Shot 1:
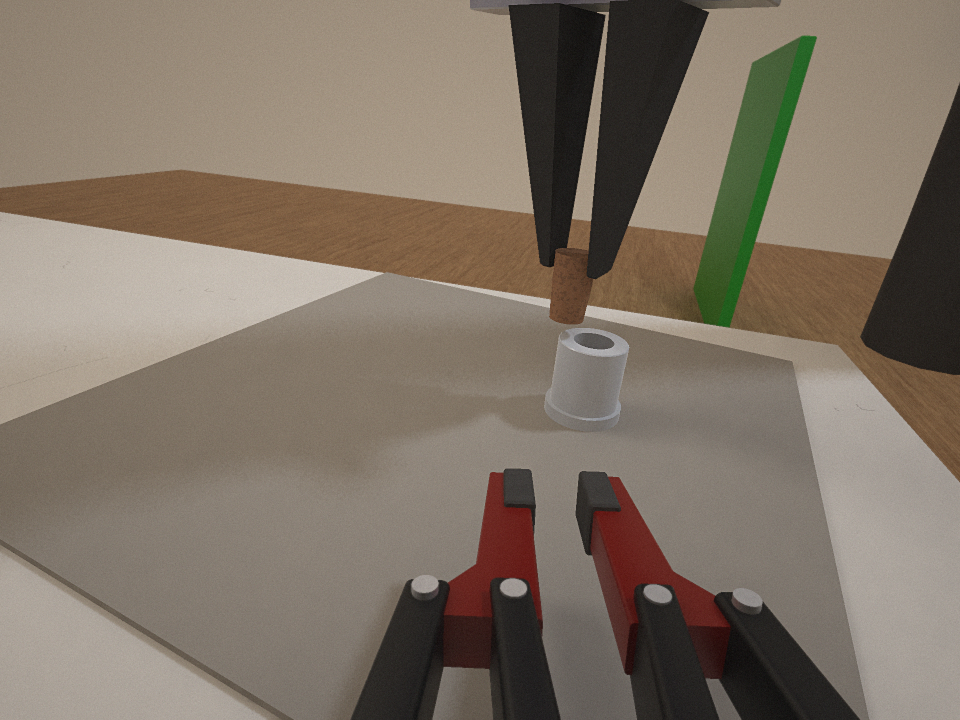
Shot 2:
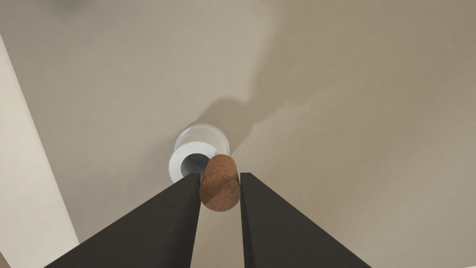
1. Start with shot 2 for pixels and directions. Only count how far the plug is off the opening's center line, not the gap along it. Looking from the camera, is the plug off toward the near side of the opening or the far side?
Near side
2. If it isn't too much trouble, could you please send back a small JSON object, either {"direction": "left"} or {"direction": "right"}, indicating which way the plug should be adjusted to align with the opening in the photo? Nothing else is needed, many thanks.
{"direction": "left"}
